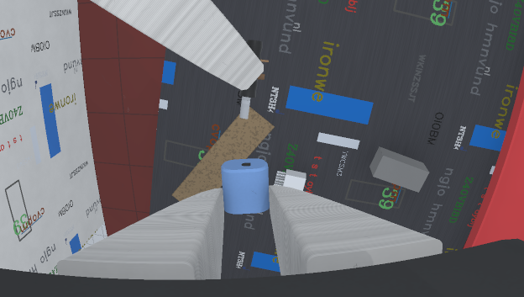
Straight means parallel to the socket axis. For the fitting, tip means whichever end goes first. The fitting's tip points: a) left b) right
a

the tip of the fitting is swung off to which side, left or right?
left
